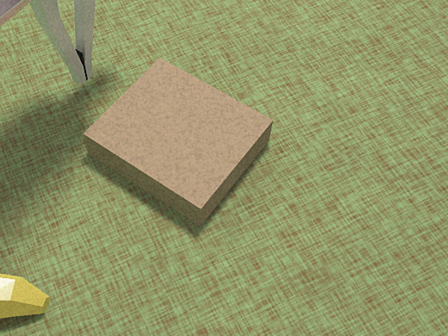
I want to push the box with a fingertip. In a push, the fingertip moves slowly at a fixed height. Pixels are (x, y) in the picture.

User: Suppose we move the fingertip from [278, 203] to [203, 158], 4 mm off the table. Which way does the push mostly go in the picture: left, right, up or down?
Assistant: left

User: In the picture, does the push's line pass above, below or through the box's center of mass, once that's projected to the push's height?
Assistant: Through it

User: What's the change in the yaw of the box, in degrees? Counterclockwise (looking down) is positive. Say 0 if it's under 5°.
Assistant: 0
